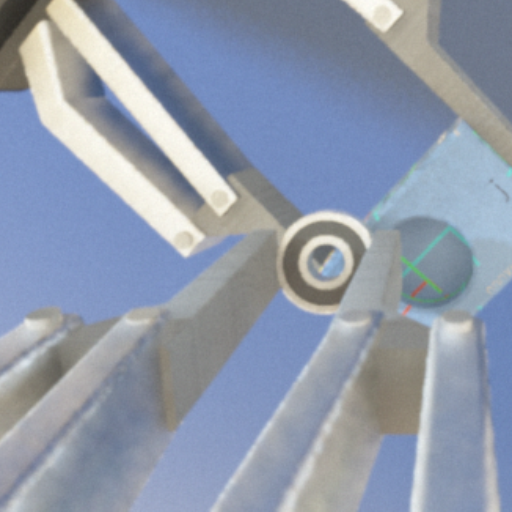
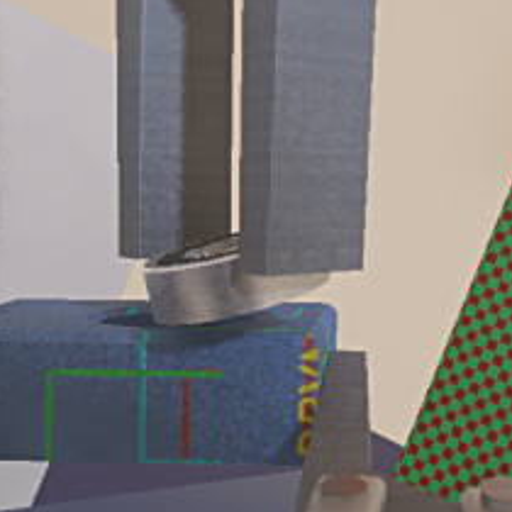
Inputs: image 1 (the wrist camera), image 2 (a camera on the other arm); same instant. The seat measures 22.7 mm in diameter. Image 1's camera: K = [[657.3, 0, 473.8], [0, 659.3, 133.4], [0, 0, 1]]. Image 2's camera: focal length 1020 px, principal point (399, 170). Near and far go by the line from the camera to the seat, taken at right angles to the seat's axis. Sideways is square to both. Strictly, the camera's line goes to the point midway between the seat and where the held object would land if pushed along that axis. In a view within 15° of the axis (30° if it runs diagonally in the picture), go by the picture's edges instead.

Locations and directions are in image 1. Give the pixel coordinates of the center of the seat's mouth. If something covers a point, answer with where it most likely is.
(425, 265)

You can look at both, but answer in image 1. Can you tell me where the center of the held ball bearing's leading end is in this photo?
(330, 258)

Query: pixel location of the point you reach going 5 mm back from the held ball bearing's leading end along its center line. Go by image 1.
(327, 261)

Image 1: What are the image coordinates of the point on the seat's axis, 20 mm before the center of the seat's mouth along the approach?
(415, 304)

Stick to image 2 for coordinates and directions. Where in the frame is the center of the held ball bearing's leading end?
(243, 295)

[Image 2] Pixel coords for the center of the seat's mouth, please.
(180, 314)

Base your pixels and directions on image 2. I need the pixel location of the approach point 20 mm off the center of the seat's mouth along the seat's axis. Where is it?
(182, 171)

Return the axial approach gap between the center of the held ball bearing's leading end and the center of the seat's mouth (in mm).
4.8 mm

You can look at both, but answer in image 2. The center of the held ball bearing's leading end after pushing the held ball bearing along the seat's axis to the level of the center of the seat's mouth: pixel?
(242, 335)

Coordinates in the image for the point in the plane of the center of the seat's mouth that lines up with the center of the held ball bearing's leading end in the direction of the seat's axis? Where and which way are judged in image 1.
(335, 250)

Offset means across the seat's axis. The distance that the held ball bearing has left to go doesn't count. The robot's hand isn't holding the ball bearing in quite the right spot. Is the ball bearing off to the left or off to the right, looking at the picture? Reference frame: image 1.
It's off to the left.

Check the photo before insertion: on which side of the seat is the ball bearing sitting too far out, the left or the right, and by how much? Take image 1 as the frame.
The left, 20.5 mm

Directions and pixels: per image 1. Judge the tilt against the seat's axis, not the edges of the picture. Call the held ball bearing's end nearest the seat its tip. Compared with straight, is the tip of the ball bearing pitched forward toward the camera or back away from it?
The tip is pitched back away from the camera.

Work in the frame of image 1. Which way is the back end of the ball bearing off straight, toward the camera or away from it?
Toward the camera, by 14°.

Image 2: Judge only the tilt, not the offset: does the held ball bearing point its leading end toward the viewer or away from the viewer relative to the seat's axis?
away

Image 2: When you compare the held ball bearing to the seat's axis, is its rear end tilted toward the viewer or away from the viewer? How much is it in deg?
toward, 4°
